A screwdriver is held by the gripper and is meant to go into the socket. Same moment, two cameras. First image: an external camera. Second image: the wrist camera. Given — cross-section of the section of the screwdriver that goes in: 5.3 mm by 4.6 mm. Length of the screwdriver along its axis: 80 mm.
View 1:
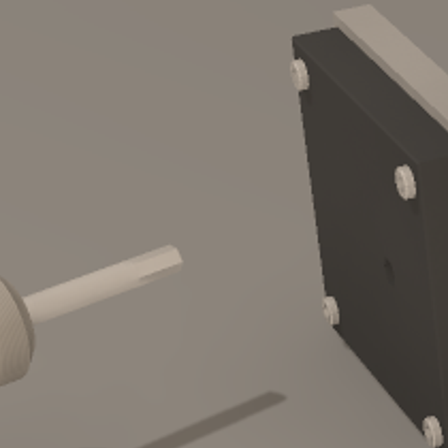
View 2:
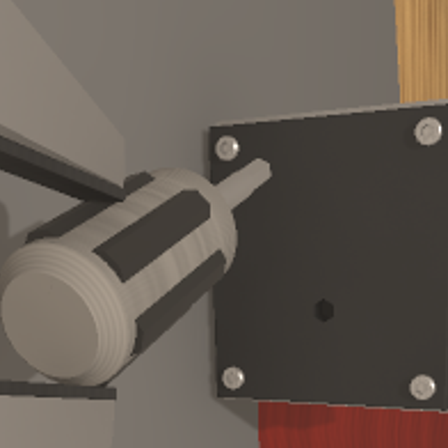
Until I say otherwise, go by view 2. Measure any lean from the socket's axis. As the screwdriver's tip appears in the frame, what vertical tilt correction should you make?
Tip tilted down
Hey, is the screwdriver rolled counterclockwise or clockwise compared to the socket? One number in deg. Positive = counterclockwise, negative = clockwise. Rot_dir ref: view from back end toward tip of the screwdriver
1
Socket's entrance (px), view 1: (389, 272)
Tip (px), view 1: (176, 257)
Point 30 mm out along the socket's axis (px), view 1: (233, 310)
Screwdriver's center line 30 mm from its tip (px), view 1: (38, 307)
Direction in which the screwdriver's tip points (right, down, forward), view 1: [0.74, -0.40, 0.54]
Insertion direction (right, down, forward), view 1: [0.90, -0.28, 0.32]
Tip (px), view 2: (260, 170)
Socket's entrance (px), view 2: (323, 310)
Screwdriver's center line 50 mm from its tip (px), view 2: (148, 253)
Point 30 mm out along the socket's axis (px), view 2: (275, 324)
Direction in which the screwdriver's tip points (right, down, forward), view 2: [0.42, -0.50, 0.76]
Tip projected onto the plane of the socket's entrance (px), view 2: (314, 176)
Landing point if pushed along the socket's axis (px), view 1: (334, 220)
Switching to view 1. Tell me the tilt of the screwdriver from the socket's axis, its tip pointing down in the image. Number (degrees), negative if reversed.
-6
